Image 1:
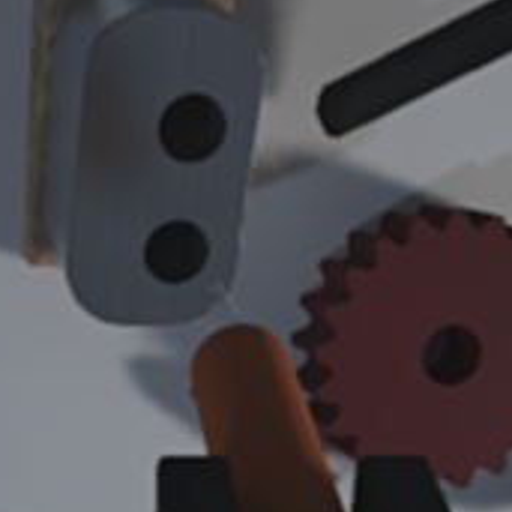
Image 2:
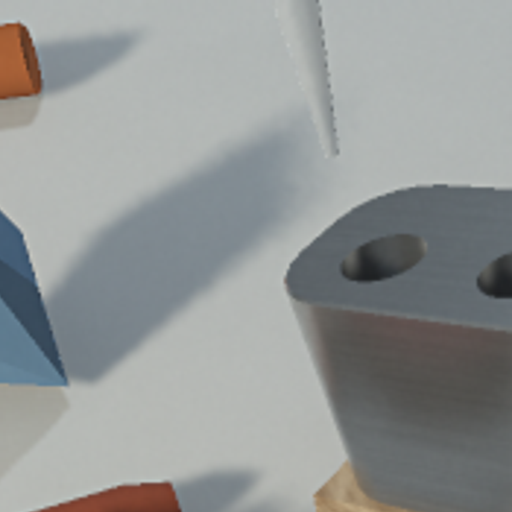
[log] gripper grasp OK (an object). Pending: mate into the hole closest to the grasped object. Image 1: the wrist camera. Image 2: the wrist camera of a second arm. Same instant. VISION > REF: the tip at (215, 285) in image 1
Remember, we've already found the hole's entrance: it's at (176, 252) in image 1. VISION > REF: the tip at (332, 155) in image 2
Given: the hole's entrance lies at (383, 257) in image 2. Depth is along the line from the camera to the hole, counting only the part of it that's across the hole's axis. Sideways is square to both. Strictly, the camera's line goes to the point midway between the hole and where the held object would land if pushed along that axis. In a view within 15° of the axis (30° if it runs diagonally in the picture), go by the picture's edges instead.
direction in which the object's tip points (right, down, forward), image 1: [-0.03, -0.52, 0.85]
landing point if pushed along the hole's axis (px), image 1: (195, 252)
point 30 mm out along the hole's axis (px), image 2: (307, 2)
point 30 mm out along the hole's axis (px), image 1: (216, 322)
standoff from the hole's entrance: 14.8 mm

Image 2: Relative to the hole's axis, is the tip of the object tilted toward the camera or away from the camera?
toward

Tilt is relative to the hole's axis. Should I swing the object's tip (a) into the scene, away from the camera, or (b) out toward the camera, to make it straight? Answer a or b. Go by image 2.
a

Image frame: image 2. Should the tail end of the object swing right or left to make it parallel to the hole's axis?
left

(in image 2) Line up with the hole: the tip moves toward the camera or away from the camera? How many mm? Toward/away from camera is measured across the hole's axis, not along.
away, 2.4 mm

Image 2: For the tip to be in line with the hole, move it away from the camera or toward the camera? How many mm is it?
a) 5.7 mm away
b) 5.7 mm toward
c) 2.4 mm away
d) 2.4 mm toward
c
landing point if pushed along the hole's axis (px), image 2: (368, 271)
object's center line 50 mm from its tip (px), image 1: (257, 431)

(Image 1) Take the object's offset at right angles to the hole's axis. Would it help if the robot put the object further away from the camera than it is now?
No

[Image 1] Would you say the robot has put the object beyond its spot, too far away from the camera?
Yes
